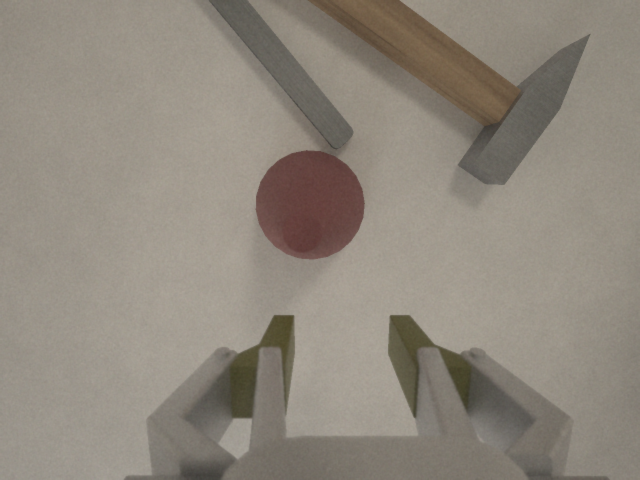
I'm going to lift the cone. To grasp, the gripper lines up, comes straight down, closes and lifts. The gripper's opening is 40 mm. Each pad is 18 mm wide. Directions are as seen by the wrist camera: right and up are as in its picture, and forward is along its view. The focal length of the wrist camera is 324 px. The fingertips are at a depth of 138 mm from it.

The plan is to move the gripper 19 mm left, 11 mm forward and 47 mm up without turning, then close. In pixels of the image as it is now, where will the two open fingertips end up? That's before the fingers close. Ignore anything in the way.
(255, 225) and (342, 226)

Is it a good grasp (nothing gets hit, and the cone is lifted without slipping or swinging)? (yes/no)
yes

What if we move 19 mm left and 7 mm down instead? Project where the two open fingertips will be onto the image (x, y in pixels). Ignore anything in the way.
(250, 352) and (344, 352)

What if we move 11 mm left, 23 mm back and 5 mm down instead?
(257, 367) and (370, 367)

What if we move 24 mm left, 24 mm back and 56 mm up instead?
(220, 194) and (335, 194)

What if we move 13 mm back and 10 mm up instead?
(292, 319) and (395, 320)

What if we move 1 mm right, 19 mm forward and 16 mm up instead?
(299, 290) and (382, 291)

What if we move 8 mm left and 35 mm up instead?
(276, 253) and (370, 253)

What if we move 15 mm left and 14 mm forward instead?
(266, 326) and (351, 326)
